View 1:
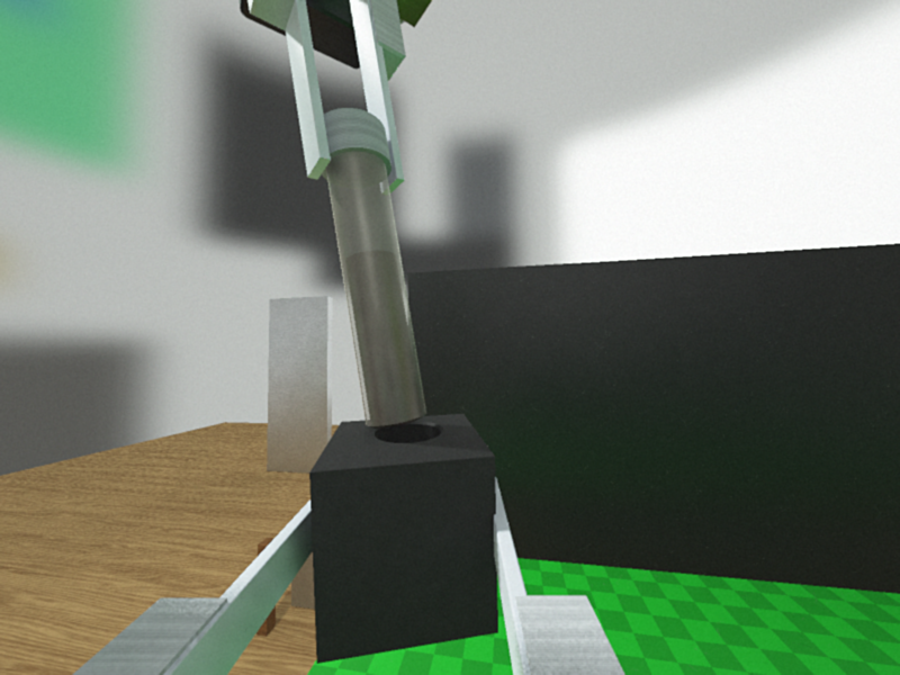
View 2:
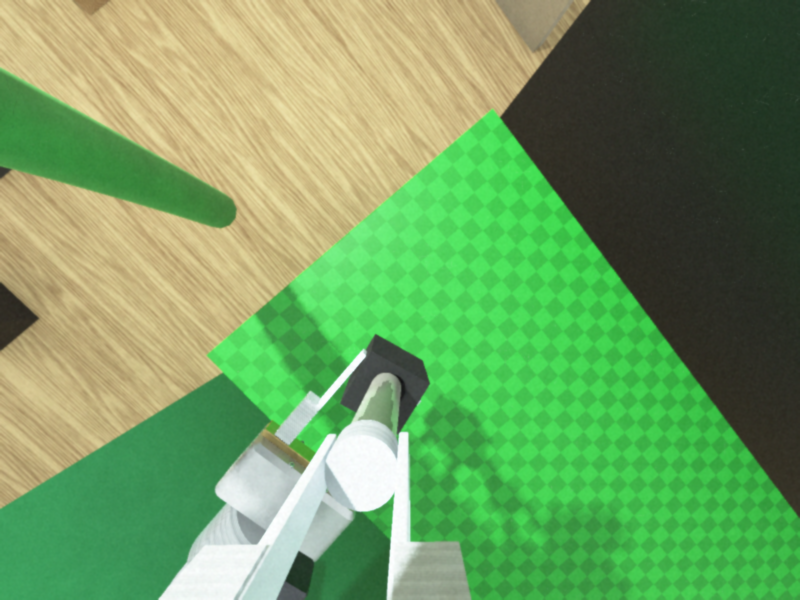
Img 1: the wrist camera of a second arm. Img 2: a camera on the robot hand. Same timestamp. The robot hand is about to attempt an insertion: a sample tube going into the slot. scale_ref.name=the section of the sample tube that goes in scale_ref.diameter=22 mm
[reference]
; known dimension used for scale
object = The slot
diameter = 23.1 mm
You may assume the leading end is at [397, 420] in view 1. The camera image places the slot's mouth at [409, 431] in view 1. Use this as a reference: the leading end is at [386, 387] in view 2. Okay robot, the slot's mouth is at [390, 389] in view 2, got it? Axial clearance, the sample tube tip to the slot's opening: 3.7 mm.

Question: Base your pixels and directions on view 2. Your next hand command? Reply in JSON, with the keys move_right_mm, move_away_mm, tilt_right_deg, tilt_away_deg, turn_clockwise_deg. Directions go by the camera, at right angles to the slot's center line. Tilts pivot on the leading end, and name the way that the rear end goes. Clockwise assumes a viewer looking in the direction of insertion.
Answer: {"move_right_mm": 3.2, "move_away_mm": 3.1, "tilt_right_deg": 4, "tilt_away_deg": 9, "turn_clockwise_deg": 0}
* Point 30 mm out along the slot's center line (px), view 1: [407, 348]
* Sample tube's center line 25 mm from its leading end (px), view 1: [386, 353]
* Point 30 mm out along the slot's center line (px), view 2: [390, 410]
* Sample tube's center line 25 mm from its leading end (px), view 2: [382, 398]
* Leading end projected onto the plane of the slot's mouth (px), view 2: [386, 385]
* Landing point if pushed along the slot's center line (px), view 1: [397, 430]

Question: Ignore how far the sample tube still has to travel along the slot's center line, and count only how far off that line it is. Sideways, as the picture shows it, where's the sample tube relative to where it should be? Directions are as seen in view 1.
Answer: Too far left

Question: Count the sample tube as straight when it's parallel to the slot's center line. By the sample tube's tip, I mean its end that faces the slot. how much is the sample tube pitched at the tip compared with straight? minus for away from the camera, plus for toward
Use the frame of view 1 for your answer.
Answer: +6°

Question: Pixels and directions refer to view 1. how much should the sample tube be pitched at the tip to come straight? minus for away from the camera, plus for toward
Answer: -6°
